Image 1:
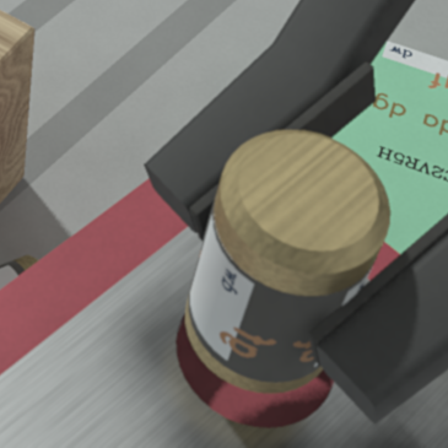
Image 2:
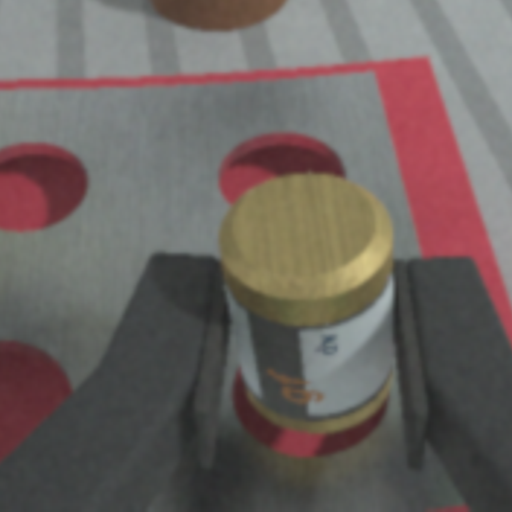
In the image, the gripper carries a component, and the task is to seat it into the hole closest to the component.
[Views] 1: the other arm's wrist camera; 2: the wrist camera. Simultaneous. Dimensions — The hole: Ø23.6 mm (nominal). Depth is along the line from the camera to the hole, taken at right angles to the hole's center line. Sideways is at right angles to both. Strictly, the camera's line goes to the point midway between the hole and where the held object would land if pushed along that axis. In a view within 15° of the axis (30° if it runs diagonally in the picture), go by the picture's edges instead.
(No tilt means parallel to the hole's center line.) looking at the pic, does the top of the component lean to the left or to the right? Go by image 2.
left

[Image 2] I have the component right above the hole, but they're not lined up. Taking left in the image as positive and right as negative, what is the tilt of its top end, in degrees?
2°

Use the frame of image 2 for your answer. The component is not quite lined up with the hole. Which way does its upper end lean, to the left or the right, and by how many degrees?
To the left, 2°

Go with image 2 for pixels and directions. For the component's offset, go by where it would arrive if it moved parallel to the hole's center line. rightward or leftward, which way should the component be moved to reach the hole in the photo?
leftward

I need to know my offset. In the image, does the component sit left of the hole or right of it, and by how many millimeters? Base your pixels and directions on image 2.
Right of it, 1.2 mm

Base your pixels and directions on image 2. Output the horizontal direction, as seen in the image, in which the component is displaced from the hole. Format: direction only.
right

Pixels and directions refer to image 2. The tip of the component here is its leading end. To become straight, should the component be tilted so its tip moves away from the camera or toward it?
It should be tilted so its tip moves away from the camera.

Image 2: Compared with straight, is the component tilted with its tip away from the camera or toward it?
It's tilted with its tip toward the camera.
